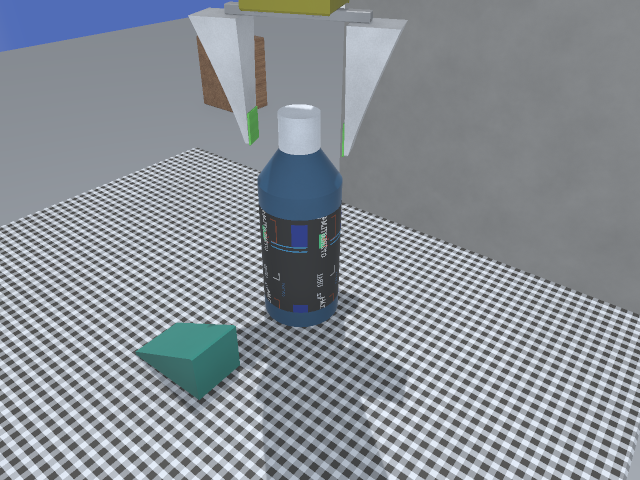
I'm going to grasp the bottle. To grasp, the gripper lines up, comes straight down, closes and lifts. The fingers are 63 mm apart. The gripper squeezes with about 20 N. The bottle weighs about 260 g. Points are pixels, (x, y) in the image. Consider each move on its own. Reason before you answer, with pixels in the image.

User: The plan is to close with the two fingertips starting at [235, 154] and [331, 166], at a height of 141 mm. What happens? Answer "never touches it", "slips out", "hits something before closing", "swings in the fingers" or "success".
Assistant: Way in: clear.
Between the pads: nothing. They close 10 mm to the side of it.
Answer: never touches it

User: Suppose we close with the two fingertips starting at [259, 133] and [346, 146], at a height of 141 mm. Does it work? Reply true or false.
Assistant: Way in: clear.
The fingers overlap it by 21 mm from their tips.
Width at the pads: 27 mm
Once gripped, the pads press on it head-on.
Weight: about 260 g
Center of mass: [300, 234], 4 mm horizontally from the middle of where it's gripped
The pads can hold that.
Answer: true

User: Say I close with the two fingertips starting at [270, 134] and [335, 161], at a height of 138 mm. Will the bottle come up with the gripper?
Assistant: Way in: clear.
The fingers overlap it by 24 mm from their tips.
Width at the pads: 27 mm
Once gripped, the pads press on it head-on.
Weight: about 260 g
Center of mass: [300, 234], 1 mm horizontally from the middle of where it's gripped
The pads can hold that.
Answer: Yes.

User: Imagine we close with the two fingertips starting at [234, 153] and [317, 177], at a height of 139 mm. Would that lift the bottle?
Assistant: Way in: clear.
Between the pads: nothing. They close 15 mm to the side of it.
Answer: No.

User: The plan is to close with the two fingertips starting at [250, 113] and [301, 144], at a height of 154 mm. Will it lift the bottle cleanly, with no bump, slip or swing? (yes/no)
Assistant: Way in: clear.
The fingers overlap it by 8 mm from their tips.
They meet a corner or a slope.
That's too steep for friction to hold.
Answer: no
